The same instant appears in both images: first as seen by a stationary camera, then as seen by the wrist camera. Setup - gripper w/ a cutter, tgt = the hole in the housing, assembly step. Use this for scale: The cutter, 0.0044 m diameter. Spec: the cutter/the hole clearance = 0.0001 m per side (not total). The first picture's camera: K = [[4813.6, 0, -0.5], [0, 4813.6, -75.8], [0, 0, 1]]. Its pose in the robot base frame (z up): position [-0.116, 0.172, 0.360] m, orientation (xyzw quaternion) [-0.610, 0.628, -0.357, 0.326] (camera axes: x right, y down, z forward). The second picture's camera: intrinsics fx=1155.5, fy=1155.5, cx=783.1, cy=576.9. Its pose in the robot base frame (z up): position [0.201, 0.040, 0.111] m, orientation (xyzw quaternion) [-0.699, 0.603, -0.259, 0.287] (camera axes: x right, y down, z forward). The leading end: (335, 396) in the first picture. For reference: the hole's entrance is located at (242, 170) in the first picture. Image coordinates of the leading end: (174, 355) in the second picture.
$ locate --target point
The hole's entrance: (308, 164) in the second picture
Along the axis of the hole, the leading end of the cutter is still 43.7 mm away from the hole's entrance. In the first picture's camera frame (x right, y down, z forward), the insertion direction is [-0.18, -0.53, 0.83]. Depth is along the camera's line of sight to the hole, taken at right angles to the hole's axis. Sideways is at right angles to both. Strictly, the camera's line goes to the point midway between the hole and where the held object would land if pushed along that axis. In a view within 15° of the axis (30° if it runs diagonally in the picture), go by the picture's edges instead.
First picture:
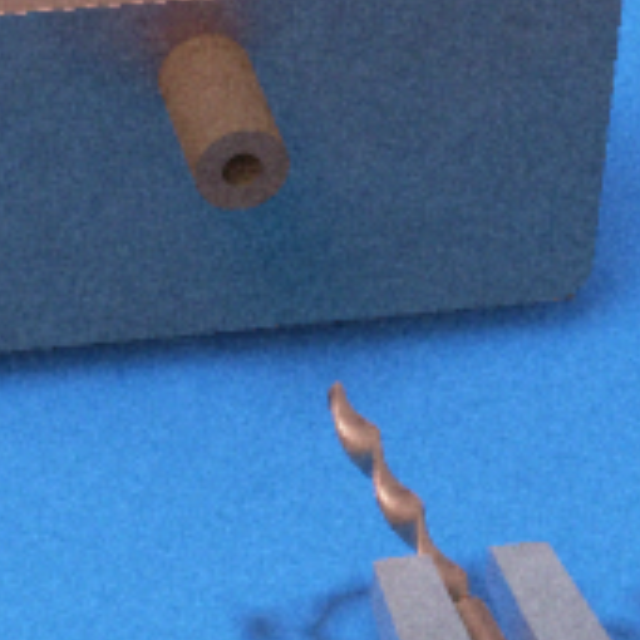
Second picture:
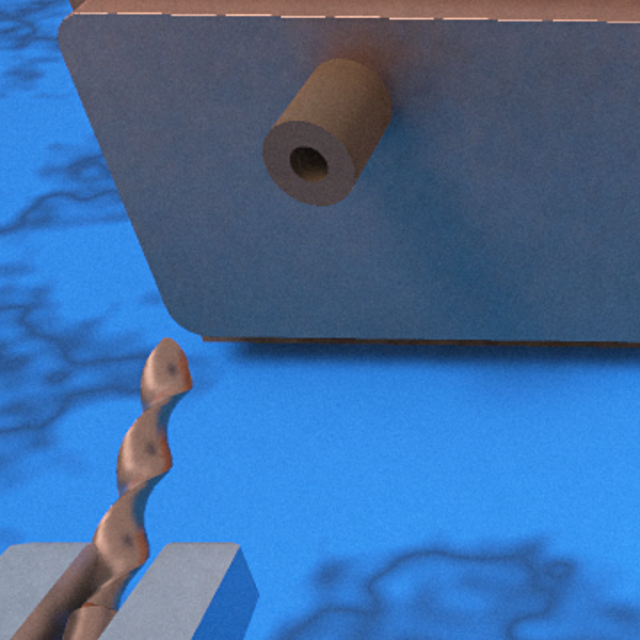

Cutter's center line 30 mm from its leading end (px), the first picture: (450, 588)
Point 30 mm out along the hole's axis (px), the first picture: (304, 327)
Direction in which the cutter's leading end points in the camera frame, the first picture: [-0.34, -0.58, 0.74]
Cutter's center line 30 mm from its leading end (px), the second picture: (109, 589)
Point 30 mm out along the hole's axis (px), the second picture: (226, 291)
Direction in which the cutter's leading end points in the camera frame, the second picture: [-0.16, -0.75, 0.64]
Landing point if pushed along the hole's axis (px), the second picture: (306, 156)
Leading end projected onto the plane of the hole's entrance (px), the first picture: (242, 162)
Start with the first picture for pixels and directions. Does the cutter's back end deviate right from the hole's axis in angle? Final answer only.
Yes
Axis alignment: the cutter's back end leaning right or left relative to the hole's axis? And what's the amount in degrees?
Right, 7.1 degrees
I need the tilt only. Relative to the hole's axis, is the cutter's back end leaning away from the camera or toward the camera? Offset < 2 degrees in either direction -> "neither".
Away
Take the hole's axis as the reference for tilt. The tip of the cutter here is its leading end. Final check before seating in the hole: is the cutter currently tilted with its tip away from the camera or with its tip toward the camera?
It is tilted with its tip 7.8° toward the camera.
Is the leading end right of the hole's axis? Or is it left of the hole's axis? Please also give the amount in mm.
Right, 0.4 mm
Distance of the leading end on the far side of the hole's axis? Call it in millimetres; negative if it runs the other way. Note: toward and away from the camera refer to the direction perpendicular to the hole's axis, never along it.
-1.0
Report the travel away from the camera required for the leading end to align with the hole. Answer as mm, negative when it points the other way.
1.0
